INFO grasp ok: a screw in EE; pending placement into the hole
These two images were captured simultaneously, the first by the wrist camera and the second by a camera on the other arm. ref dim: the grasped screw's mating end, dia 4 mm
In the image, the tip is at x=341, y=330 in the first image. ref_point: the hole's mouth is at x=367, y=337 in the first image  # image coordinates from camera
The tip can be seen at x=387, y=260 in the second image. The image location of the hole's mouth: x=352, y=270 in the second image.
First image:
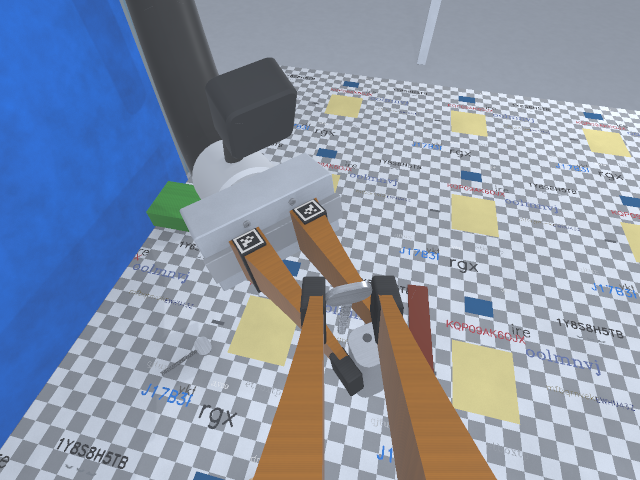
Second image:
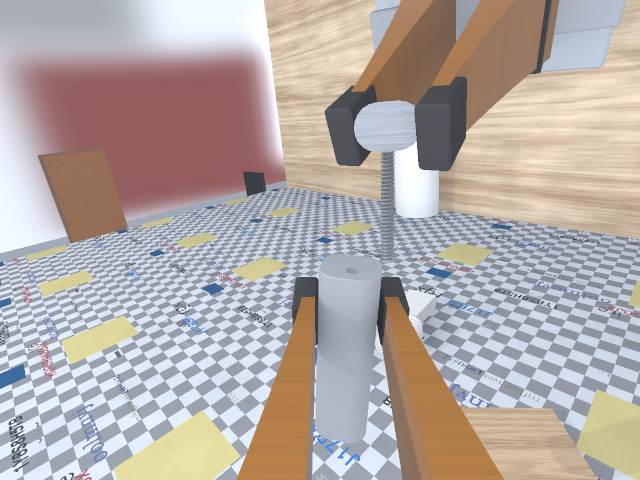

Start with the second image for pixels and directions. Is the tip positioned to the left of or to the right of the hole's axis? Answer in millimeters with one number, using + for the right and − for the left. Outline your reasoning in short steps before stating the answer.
Tip at x=387, y=260, hole at x=352, y=270
Gap along the axis ≈ 7.2 mm
Pushed straight in, it lands at x=385, y=282
Its miss has a component of 33.2 px to the right
Scale that way ≈ 3.24 px/mm
Offset = 33.2 / 3.24 = 10.2 mm
=> 10.2
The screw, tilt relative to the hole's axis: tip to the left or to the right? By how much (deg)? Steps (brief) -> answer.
Tip at x=387, y=260
30 mm back along its center line: x=387, y=156
If it were straight, that would be at x=398, y=157
The difference has a component of 10.6 px to the left
At about 3.83 px/mm, that's 10.6 / 3.83 = 2.8 mm
Its rear end leans asin(2.8 / 30) = 5° that way, so its tip points to the right
=> right, 5 degrees
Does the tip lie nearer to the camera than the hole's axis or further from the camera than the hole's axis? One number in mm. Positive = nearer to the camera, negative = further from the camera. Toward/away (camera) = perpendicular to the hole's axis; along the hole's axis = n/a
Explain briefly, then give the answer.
The second image: tip at x=387, y=260, hole at x=352, y=270
The first image: tip at x=341, y=330, hole at x=367, y=337
Let g be the gap along the axis, d the offset away from the second image's camera, and s the offset to the right in the second image
s ≈ 10.3 mm
In the second image it looks 3.7 mm out along the axis: 0.9 g + 0.44 d - 0.02 s = 3.7
In the first image it looks 1.7 mm out along the axis: 0.33 g - 0.8 d - 0.5 s = 1.7
Solving: g = 7.1 mm, d = -5.6 mm
=> 5.6
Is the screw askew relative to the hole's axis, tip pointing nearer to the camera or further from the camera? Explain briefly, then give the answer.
Tip at x=387, y=260
30 mm back along its center line: x=387, y=156
If it were straight, that would be at x=398, y=157
The difference has a component of 0.8 px further from the camera
At about 0.52 px/mm, that's 0.8 / 0.52 = 1.5 mm
Its rear end leans asin(1.5 / 30) = 3° that way, so its tip points nearer to the camera
=> nearer
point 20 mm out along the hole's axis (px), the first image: x=368, y=321
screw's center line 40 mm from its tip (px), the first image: x=349, y=291
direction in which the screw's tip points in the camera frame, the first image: [-0.02, 0.56, 0.83]
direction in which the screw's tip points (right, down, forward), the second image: [0.06, 0.95, 0.30]
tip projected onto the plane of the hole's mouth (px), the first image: x=341, y=336
